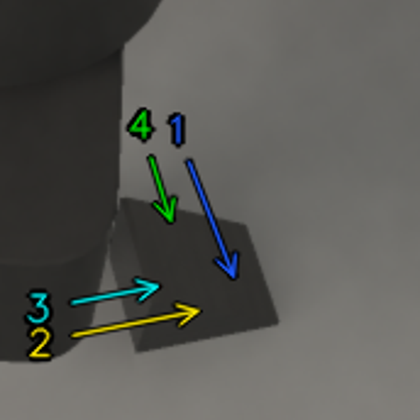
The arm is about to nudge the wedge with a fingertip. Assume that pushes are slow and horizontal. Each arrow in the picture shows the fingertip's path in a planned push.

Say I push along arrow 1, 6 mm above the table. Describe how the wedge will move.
It slides, and turns clockwise by about 45° (seen from above).
